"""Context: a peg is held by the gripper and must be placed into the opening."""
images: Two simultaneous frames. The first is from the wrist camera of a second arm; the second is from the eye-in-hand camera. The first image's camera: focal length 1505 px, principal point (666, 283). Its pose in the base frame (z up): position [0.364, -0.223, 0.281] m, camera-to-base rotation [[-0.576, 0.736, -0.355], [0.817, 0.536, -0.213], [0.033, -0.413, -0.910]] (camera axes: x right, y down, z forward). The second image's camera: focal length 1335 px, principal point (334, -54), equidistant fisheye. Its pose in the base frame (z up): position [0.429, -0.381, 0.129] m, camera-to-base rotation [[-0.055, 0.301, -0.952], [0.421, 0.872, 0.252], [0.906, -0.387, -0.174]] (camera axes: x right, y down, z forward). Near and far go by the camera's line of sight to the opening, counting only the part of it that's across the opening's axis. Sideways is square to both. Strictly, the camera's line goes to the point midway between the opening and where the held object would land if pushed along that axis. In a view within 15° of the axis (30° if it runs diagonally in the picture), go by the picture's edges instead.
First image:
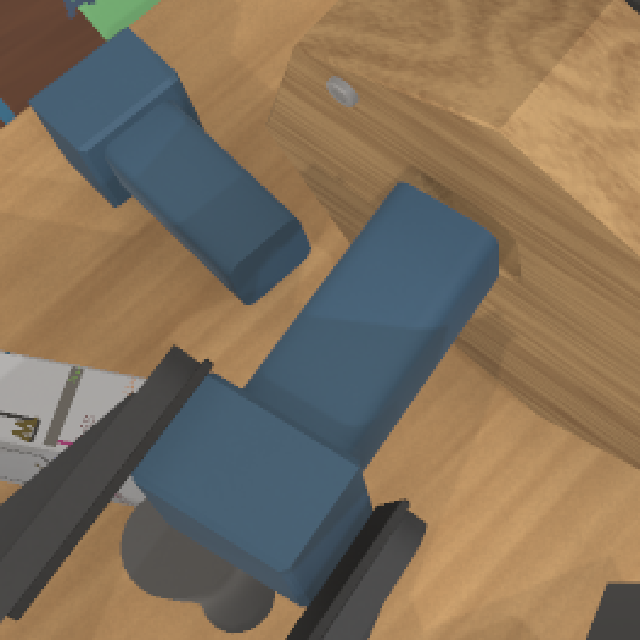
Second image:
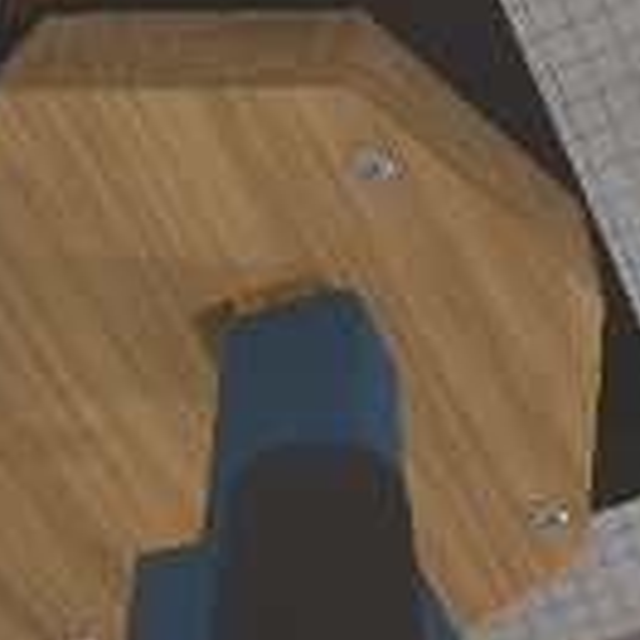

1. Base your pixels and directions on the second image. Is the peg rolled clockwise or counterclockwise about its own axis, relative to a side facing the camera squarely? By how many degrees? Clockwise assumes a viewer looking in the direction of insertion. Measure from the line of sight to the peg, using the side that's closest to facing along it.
Counterclockwise, 23°
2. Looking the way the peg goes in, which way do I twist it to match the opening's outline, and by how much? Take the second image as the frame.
Counterclockwise, 4°
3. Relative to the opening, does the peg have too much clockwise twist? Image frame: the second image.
Yes.
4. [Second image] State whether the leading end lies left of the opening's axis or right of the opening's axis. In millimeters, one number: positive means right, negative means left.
4
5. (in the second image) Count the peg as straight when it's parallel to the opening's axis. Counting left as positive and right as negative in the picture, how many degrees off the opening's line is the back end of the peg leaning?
-4°
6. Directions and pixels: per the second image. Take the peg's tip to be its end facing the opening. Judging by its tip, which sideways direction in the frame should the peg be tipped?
Right
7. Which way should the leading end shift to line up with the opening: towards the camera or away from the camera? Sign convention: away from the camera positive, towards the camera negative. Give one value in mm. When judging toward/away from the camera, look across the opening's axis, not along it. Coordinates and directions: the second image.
3
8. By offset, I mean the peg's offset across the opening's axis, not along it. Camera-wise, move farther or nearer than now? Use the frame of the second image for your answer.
Farther
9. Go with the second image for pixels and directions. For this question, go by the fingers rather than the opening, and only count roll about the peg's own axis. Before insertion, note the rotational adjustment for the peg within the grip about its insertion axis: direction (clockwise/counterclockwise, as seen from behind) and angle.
Clockwise, 21°
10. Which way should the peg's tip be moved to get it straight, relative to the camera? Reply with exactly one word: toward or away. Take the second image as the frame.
away
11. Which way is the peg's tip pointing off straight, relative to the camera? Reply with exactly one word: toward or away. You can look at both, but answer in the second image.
toward
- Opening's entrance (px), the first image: (469, 229)
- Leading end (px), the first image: (448, 231)
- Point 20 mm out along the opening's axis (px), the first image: (384, 328)
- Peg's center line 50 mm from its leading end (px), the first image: (243, 516)
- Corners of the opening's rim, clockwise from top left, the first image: (415, 169), (513, 234), (519, 285), (429, 224)
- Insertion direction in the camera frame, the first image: [0.58, -0.74, 0.35]
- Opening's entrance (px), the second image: (281, 354)
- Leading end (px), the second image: (311, 356)
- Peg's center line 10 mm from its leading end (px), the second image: (310, 412)
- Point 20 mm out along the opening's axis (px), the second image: (265, 456)
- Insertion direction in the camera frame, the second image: [0.05, -0.30, 0.95]
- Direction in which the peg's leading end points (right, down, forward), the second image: [0.00, -0.38, 0.93]
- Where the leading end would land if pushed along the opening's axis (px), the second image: (313, 339)
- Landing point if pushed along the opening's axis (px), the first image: (464, 213)
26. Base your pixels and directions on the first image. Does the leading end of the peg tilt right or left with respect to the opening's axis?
Left
